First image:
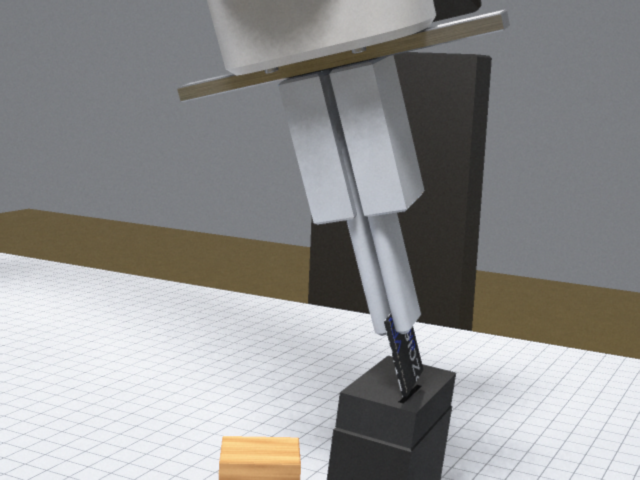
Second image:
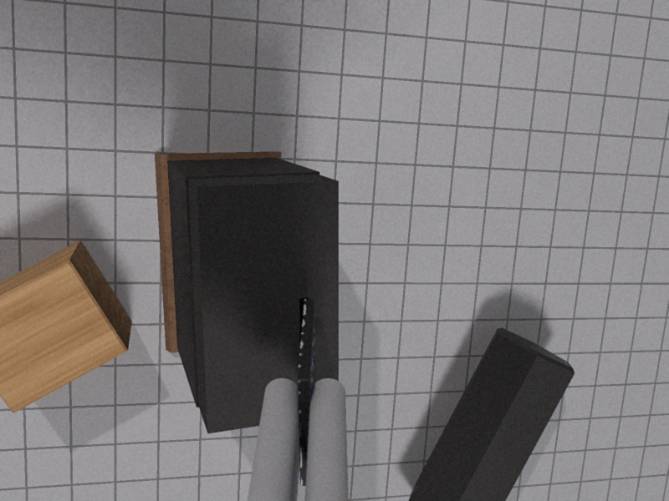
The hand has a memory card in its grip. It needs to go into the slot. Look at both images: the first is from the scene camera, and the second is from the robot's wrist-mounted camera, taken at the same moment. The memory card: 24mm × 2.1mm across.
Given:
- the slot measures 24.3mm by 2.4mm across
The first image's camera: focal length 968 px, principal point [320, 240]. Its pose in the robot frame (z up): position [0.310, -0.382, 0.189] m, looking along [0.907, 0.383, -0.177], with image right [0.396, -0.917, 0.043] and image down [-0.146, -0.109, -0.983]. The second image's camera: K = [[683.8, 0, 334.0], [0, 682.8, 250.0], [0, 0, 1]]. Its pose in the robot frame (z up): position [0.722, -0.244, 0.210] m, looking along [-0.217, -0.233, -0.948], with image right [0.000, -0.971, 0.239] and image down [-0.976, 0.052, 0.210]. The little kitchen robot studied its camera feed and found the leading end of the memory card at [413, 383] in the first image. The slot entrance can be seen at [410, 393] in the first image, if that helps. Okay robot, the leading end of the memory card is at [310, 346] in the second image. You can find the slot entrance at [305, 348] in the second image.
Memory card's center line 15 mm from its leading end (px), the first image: [405, 348]
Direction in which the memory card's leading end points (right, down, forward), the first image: [0.24, 0.94, 0.24]
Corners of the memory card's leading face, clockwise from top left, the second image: [304, 299], [314, 299], [315, 390], [306, 390]
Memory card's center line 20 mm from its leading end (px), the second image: [306, 397]
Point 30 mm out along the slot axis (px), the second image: [348, 400]
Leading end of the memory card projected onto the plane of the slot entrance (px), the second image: [305, 340]
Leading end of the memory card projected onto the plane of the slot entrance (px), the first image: [412, 392]

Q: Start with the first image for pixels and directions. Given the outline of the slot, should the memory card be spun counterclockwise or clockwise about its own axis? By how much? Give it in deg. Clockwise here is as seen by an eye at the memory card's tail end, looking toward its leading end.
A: Clockwise, 1.6°

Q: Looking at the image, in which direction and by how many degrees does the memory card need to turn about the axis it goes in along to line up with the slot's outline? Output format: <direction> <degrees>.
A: clockwise 1.6

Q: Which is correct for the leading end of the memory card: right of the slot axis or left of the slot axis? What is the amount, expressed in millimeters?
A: Right, 0.6 mm

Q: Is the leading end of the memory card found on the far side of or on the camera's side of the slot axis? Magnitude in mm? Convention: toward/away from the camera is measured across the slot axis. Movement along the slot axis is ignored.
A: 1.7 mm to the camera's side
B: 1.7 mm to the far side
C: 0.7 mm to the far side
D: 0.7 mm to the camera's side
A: B

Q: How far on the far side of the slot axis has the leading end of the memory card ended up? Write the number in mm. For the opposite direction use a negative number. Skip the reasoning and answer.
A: 1.7

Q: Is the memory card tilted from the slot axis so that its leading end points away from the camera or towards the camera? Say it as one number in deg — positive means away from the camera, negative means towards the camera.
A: 5.2
